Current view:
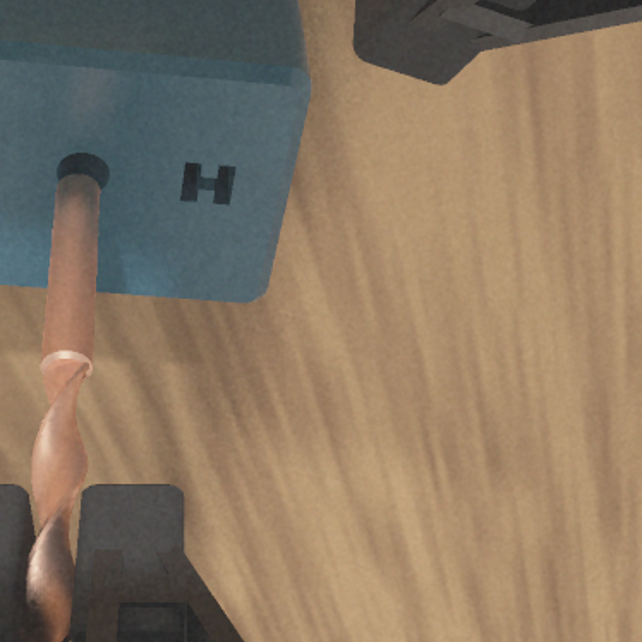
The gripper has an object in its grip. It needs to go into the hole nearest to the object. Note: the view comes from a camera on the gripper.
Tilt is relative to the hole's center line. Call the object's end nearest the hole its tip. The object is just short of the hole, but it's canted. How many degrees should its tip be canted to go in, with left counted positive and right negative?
-2°

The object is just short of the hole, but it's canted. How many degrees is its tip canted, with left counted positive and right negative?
+2°

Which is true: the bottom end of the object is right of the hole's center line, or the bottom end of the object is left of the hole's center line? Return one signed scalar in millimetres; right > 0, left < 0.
-0.4

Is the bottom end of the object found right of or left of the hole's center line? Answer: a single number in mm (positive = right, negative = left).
-0.4
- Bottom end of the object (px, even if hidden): (78, 187)
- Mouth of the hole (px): (83, 173)
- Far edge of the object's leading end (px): (76, 200)
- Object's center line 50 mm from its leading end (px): (58, 495)
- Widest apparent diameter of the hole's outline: 54 px
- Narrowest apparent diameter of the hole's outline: 41 px
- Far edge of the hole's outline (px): (80, 193)
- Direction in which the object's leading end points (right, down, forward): [-0.04, -0.63, 0.78]
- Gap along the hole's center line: 4.0 mm
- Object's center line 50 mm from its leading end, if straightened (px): (40, 495)
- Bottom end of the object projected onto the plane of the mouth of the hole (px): (80, 169)
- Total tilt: 2°
